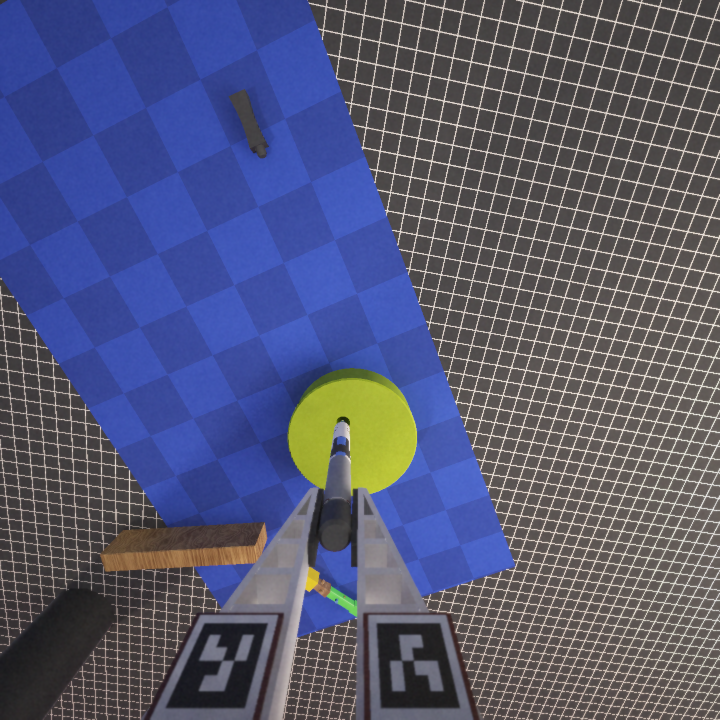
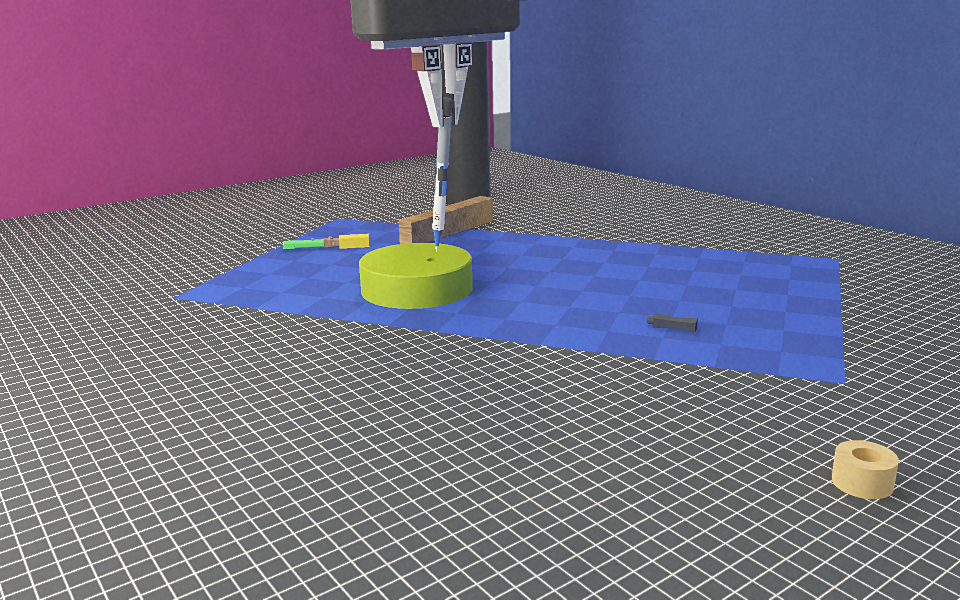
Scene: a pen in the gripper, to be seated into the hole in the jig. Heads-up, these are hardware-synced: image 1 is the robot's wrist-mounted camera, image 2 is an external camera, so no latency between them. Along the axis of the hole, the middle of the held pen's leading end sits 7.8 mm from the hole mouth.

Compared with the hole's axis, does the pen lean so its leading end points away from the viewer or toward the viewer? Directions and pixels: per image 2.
Away

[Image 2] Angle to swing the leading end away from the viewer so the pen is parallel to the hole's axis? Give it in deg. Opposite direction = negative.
-9.4

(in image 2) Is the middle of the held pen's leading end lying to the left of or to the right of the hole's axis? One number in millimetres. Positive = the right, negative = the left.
3

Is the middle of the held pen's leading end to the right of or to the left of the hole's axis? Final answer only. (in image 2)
Right

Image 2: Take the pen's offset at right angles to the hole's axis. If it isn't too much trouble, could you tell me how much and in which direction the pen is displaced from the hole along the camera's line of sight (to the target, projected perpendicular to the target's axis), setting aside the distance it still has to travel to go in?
4 mm toward the camera

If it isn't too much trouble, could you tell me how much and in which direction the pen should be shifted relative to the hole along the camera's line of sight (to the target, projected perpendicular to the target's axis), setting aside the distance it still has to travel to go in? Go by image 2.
4 mm away from the camera

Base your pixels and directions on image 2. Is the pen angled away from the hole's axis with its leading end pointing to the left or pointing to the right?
Left

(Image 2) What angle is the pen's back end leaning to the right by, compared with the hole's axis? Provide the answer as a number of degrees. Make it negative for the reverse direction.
5.5
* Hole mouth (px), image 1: (343, 422)
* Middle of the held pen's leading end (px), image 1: (342, 420)
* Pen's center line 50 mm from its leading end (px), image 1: (340, 444)
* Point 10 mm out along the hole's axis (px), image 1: (342, 429)
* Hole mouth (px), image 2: (432, 259)
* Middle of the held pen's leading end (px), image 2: (436, 251)
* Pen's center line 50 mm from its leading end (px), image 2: (440, 194)
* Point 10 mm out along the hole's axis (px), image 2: (432, 248)
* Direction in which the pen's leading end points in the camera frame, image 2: [-0.08, 0.87, 0.49]
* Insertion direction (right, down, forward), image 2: [0.02, 0.94, 0.35]
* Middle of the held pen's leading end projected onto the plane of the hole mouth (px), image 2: (437, 260)
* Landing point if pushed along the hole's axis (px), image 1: (343, 415)
